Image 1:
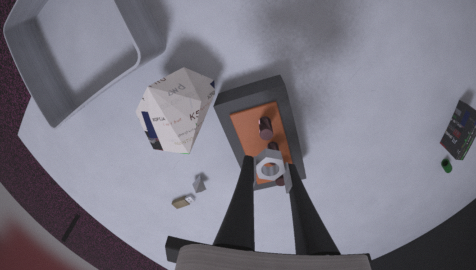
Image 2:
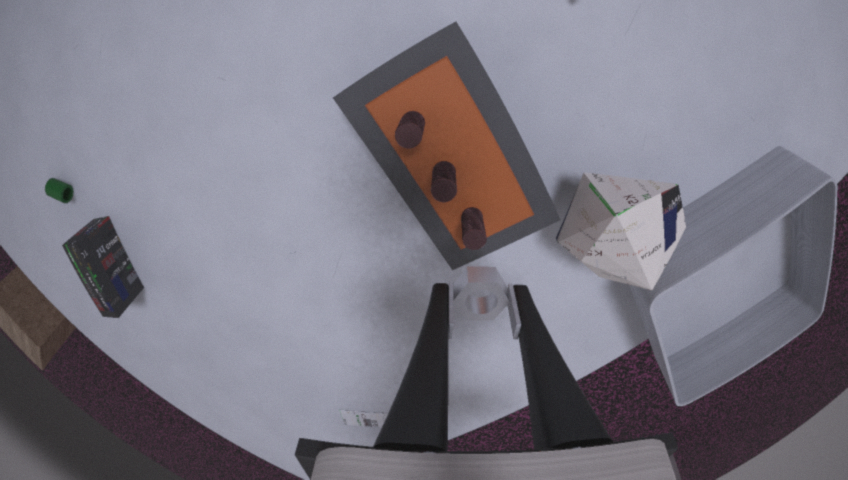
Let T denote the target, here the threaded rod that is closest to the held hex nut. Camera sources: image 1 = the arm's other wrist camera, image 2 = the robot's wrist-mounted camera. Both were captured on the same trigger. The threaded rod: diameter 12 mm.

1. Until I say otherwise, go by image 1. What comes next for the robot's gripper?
It's lined up and straight, so push it straight on.
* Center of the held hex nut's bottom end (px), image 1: (269, 160)
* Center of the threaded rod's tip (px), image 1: (266, 134)
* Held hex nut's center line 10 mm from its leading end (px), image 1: (270, 169)
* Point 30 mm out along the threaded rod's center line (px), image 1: (268, 156)
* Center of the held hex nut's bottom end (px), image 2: (479, 285)
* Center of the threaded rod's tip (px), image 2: (474, 240)
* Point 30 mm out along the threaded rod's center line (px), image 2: (478, 278)
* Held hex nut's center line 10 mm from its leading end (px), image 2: (481, 301)
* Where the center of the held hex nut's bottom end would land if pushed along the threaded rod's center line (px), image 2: (474, 240)
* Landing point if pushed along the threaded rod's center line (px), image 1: (266, 134)
